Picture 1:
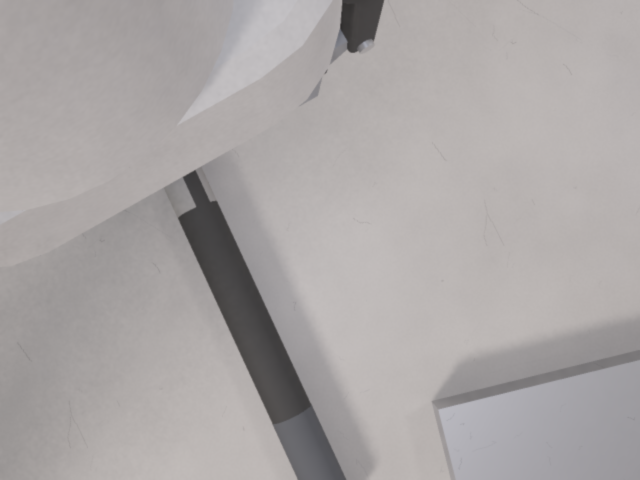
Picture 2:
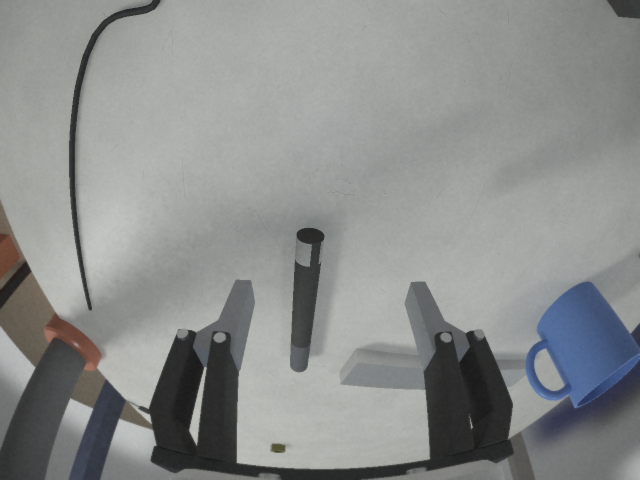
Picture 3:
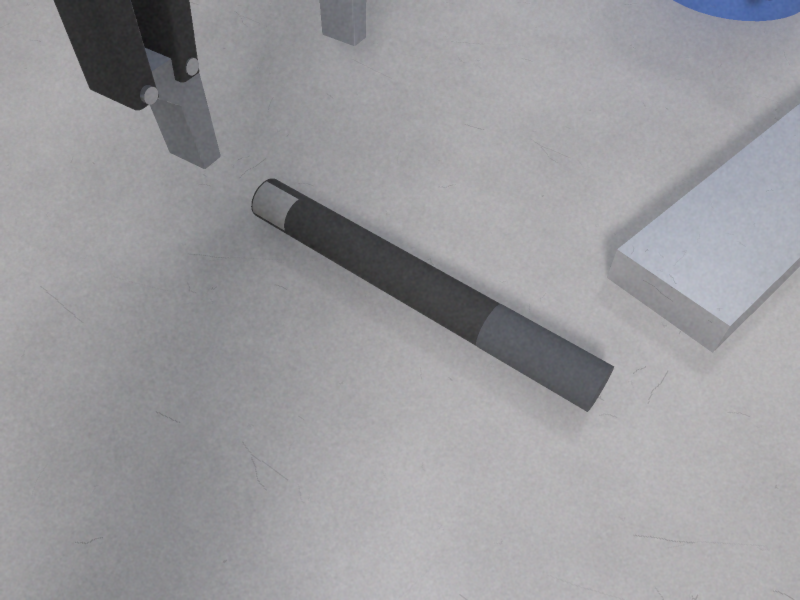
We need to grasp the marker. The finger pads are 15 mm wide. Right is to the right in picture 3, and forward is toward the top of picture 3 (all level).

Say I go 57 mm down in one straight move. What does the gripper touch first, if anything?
The table
